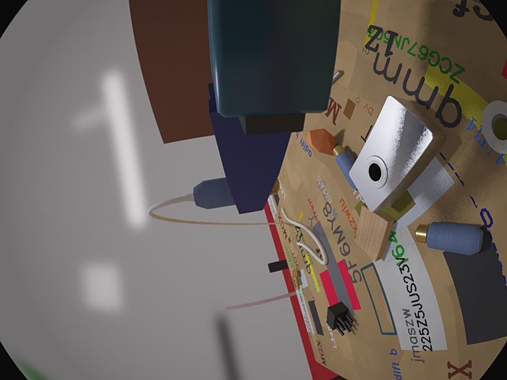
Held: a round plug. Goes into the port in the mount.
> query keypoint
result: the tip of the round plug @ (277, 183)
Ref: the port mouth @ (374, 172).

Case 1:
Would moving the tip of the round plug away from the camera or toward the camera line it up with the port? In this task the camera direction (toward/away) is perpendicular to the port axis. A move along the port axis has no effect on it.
toward

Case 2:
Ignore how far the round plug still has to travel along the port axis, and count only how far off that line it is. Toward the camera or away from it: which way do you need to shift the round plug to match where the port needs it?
Toward

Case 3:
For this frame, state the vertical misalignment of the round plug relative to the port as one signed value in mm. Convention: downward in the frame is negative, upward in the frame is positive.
+2.9 mm

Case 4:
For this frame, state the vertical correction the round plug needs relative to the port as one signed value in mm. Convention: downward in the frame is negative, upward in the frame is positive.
-2.9 mm

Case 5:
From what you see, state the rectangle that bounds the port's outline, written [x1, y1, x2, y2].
[368, 163, 381, 181]

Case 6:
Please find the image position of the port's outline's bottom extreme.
(376, 181)

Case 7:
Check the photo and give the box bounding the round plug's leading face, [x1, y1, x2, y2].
[275, 176, 279, 190]

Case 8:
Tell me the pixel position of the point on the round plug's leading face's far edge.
(275, 184)

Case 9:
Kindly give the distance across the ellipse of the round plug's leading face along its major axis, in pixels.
14 px

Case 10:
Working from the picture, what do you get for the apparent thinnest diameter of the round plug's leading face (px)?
4 px

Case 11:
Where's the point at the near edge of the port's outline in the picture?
(381, 171)

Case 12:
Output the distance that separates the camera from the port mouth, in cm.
15.4 cm

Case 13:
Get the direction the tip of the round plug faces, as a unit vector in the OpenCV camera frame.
[0.98, -0.16, 0.15]

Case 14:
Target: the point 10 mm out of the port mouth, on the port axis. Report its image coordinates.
(366, 173)

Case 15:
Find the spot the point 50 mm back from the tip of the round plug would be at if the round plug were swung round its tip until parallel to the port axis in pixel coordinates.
(203, 195)

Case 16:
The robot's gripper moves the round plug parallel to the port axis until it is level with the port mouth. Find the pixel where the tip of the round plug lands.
(361, 170)

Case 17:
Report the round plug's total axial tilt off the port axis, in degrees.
0°
